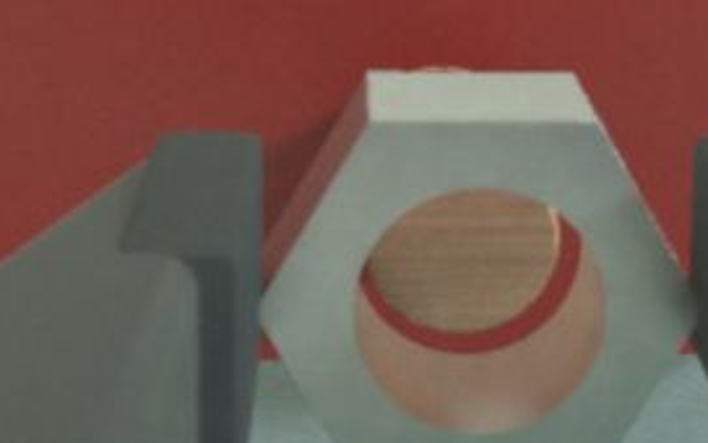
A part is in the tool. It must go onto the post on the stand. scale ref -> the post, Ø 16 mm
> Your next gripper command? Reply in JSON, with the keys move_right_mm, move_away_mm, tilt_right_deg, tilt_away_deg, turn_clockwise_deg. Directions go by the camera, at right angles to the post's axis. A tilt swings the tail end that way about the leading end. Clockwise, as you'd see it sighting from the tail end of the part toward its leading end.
{"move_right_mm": -0.2, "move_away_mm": 4.2, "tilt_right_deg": 1, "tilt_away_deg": 2, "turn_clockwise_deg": 0}
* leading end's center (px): (467, 244)
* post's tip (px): (464, 242)
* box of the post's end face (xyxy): [373, 155, 554, 328]
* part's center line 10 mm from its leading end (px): (476, 292)
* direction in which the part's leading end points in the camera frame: [-0.03, -0.12, 0.99]
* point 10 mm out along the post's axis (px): (476, 291)
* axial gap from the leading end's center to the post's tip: 11.3 mm
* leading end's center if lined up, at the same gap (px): (478, 298)
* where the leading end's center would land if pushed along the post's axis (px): (453, 192)
